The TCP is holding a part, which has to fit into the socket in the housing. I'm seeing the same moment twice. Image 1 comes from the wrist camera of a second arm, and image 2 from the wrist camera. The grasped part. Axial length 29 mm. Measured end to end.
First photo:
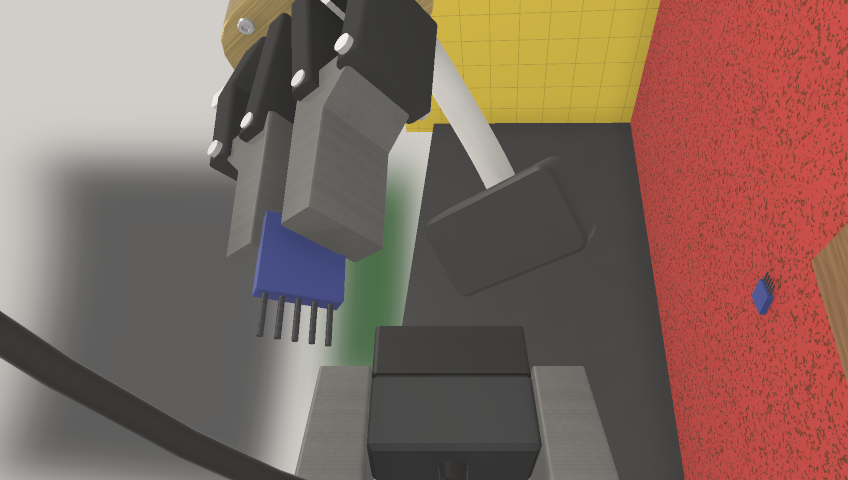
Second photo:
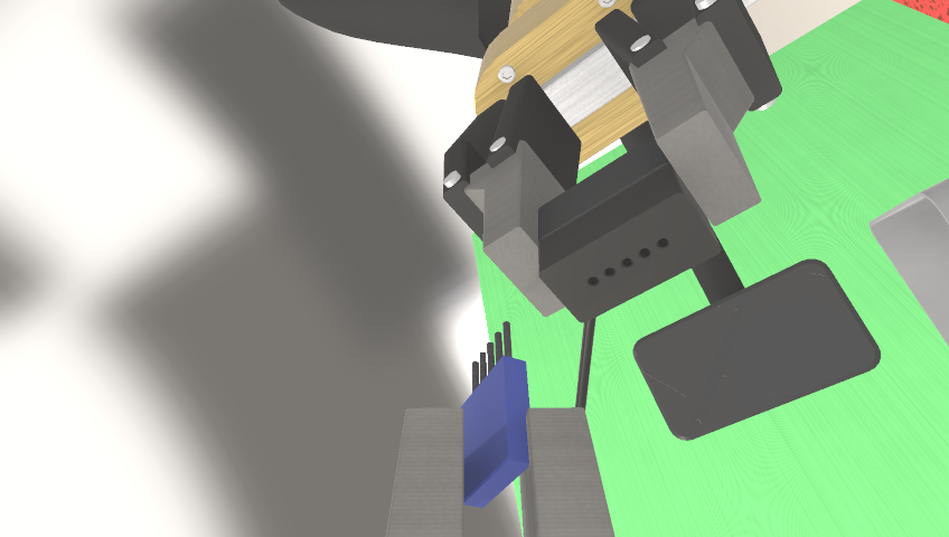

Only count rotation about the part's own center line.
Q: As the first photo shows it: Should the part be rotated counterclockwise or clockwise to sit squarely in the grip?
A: clockwise
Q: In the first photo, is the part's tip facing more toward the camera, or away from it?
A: toward
